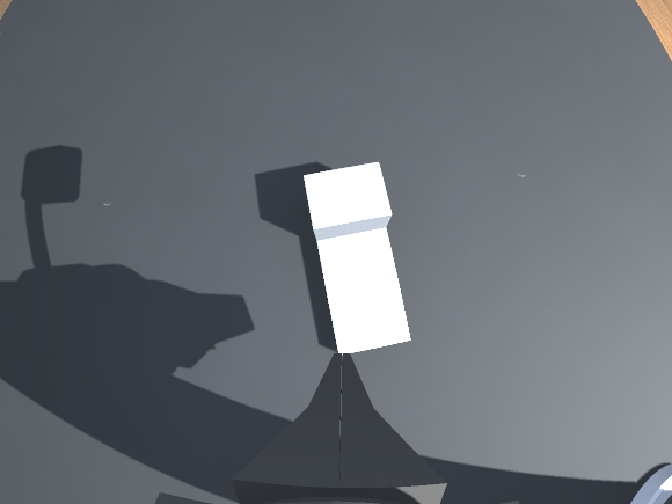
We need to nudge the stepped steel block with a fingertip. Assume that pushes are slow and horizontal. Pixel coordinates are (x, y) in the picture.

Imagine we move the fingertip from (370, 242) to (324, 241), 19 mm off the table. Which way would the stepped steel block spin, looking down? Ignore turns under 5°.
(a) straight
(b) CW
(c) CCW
a
